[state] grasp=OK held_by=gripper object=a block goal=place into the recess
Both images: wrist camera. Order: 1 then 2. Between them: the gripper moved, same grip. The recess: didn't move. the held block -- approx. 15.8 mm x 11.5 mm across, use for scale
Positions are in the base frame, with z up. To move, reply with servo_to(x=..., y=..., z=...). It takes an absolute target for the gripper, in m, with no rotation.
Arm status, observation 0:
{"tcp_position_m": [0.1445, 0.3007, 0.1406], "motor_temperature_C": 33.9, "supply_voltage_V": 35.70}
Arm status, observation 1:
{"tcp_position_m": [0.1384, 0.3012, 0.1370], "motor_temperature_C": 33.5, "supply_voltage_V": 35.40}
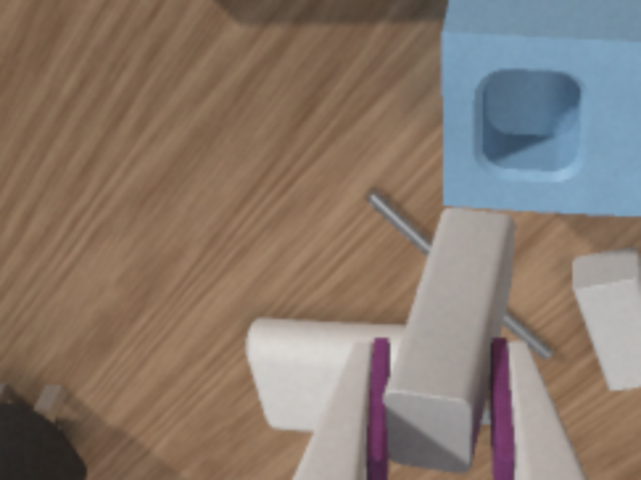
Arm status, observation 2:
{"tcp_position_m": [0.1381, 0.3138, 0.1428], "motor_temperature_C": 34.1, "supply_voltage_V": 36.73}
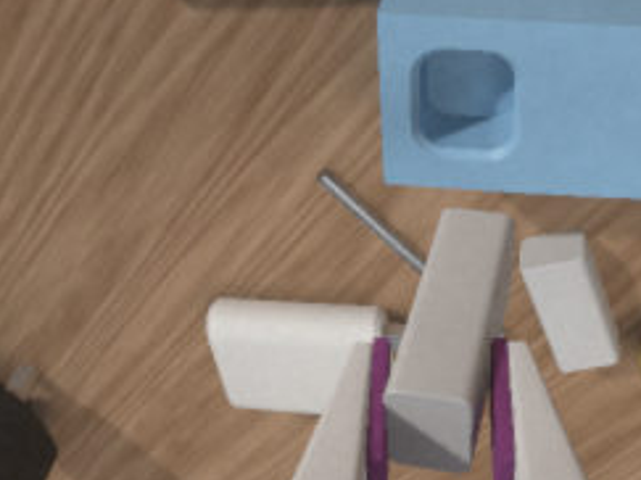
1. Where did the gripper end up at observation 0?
[0.1445, 0.3007, 0.1406]
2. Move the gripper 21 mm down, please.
servo_to(x=0.1381, y=0.3138, z=0.1218)
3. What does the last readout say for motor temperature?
34.1 C
